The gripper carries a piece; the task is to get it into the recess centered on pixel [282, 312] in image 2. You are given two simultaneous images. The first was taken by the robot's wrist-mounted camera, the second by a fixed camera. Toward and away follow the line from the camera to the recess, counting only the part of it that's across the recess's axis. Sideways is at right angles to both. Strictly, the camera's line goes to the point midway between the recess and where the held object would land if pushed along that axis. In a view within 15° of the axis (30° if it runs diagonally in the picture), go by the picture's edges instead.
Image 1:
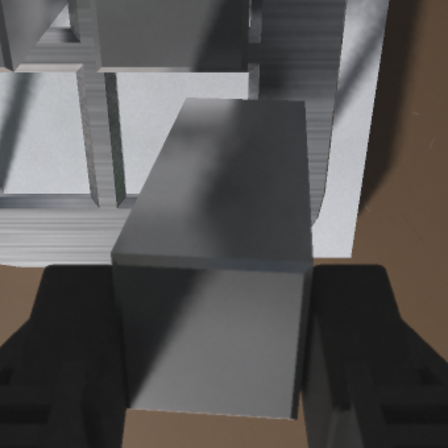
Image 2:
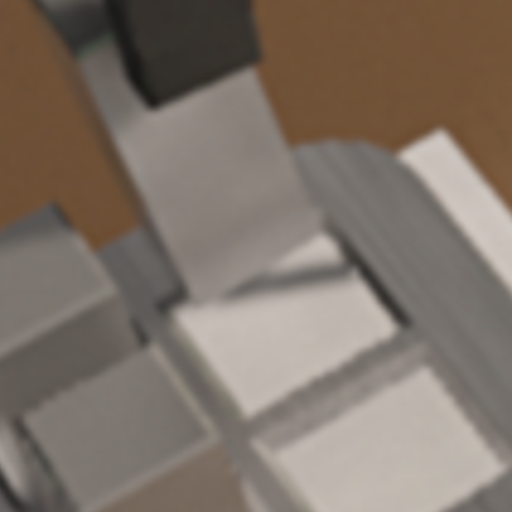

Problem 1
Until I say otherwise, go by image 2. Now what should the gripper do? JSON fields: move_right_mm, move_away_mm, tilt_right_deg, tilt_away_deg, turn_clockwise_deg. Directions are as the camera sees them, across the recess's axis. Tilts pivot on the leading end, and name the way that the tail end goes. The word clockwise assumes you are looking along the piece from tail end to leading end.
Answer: {"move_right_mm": 2.9, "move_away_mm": -11.9, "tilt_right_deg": 2, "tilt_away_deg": 6, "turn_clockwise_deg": 0}
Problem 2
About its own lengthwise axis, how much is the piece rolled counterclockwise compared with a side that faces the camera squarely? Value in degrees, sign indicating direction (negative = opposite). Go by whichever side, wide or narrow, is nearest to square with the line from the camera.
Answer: 8
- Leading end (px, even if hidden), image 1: [243, 156]
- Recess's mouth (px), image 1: [183, 141]
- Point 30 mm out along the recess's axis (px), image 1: [178, 204]
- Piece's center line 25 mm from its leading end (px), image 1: [234, 205]
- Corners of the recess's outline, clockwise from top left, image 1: [114, 74], [249, 74], [244, 200], [125, 200]
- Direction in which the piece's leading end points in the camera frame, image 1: [0.10, -0.59, 0.80]
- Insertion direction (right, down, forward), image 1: [0.00, -0.63, 0.78]
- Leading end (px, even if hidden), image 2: [229, 227]
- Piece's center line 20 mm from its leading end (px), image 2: [196, 156]
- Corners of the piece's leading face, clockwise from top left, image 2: [142, 219], [255, 151], [317, 236], [202, 306]
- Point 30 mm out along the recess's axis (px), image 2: [235, 189]
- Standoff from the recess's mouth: 10 mm
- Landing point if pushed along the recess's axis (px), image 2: [244, 267]
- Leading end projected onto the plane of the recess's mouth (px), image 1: [241, 138]
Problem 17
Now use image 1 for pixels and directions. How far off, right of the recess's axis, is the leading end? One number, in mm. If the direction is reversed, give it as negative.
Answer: 12
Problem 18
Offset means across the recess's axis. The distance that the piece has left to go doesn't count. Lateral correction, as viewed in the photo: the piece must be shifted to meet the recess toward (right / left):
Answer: Left
